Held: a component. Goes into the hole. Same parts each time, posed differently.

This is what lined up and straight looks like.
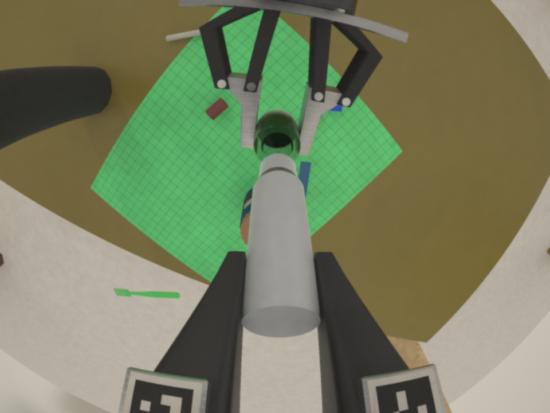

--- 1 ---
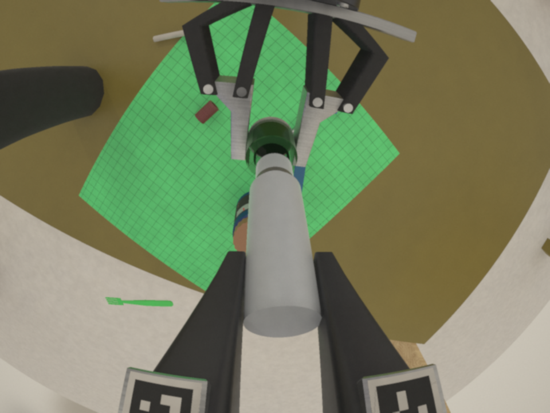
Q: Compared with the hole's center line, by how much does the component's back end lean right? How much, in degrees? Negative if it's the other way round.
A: 0

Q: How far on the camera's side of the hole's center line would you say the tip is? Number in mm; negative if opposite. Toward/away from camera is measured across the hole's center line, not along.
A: -2.1

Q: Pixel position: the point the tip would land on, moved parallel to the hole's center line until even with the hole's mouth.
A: [273, 162]

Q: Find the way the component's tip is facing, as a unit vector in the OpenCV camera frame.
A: [-0.03, -0.66, 0.75]

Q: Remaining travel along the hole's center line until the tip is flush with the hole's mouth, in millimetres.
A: 4.6 mm

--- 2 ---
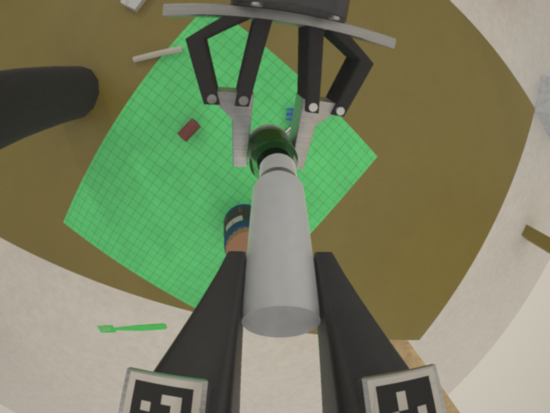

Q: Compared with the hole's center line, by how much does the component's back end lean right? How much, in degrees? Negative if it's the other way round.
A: -10

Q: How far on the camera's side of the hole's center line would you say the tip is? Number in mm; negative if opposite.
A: 2.6

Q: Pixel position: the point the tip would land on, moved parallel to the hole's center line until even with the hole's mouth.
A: [274, 157]

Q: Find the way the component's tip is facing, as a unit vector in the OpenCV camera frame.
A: [0.00, -0.65, 0.76]

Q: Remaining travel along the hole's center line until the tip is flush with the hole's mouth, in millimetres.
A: 10.7 mm

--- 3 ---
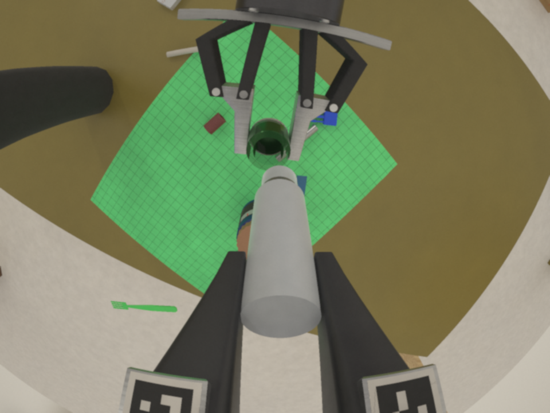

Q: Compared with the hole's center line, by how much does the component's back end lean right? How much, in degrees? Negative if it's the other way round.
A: -1

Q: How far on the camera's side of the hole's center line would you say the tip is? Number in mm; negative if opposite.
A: -3.1

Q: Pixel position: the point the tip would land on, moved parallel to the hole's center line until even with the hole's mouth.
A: [278, 156]

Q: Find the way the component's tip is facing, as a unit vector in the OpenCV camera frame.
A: [0.01, -0.55, 0.83]

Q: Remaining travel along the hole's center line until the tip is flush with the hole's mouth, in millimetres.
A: 26.1 mm

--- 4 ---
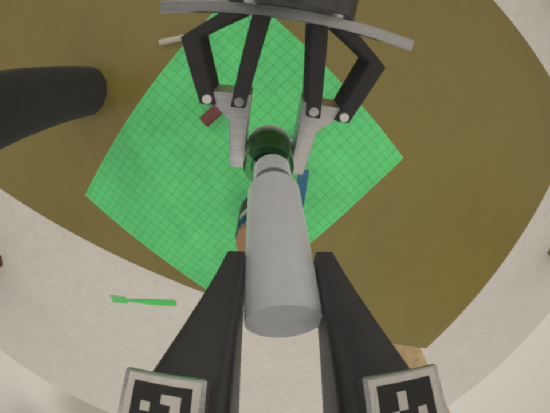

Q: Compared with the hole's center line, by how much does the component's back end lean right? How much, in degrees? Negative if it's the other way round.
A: 3

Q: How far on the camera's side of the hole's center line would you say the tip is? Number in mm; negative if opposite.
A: 2.5

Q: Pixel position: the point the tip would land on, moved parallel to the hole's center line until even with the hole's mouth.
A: [272, 163]

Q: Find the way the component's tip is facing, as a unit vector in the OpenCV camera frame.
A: [-0.05, -0.65, 0.76]

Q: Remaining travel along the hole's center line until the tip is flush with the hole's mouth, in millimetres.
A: 5.1 mm
